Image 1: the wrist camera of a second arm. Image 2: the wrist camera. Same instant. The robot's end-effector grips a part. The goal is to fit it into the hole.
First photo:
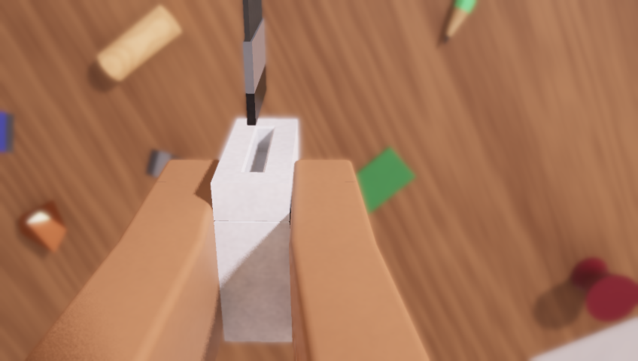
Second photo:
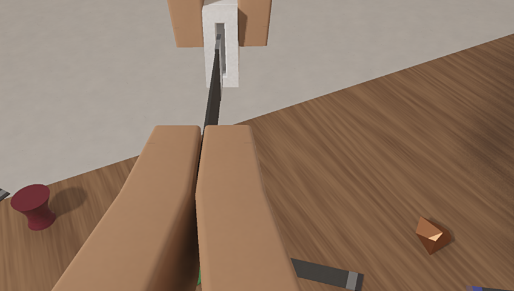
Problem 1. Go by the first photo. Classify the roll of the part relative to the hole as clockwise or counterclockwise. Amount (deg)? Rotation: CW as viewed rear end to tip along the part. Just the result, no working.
0 degrees
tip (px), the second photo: (220, 59)
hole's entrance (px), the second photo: (221, 50)
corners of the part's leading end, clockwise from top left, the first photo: (259, 90), (267, 90), (255, 125), (247, 125)
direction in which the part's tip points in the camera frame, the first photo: [0.00, 0.90, 0.44]
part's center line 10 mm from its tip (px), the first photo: (254, 28)
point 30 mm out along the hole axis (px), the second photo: (214, 104)
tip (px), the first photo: (257, 106)
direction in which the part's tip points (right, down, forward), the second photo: [-0.01, -0.56, 0.83]
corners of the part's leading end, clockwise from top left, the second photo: (216, 33), (221, 33), (223, 83), (219, 83)

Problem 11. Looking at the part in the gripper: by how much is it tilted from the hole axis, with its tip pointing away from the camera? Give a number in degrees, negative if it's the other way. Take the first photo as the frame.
0
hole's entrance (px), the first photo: (259, 147)
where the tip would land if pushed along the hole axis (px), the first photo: (259, 147)
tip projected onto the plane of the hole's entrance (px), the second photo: (221, 50)

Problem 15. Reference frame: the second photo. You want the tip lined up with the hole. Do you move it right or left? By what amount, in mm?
0.0 mm
